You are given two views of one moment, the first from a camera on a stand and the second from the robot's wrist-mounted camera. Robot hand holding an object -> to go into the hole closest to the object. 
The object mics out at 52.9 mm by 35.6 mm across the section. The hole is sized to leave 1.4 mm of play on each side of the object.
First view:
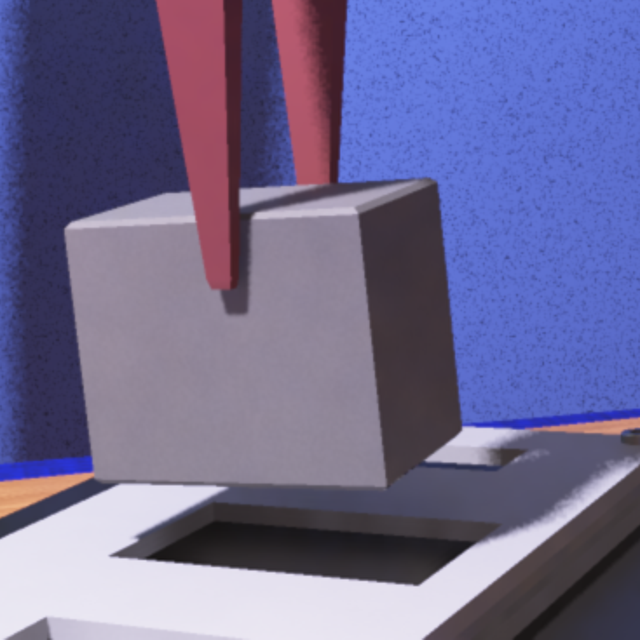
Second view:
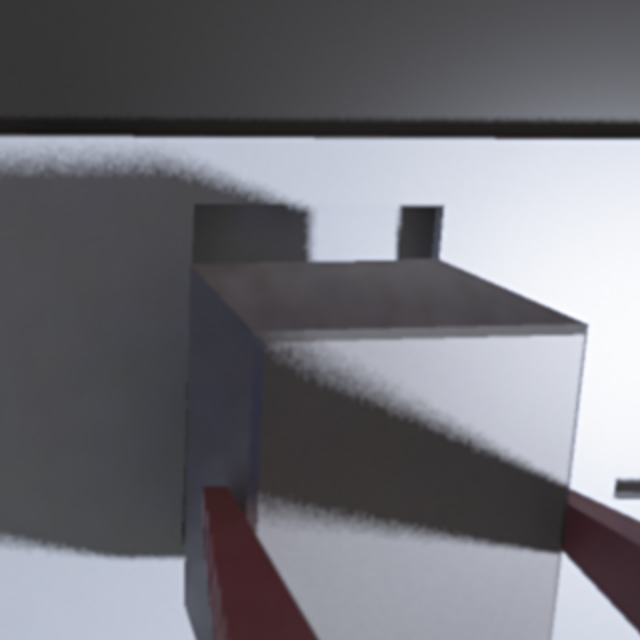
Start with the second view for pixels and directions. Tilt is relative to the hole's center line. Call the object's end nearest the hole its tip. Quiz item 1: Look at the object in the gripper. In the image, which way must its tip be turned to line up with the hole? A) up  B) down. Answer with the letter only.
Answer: B
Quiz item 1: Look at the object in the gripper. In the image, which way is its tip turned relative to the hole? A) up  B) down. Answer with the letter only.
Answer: A
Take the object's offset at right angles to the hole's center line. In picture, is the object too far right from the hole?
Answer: No
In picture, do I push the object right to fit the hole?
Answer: Yes
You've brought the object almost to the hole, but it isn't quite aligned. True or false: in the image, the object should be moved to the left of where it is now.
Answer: False
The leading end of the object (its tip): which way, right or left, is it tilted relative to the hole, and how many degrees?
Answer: Left, 2°
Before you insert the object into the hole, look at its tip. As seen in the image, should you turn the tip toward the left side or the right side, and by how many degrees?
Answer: The right side, 2 degrees
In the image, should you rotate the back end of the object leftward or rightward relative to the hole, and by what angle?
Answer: Leftward, 2°
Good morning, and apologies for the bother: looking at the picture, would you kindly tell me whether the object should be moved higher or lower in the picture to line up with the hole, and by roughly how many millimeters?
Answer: Higher, by 5 mm
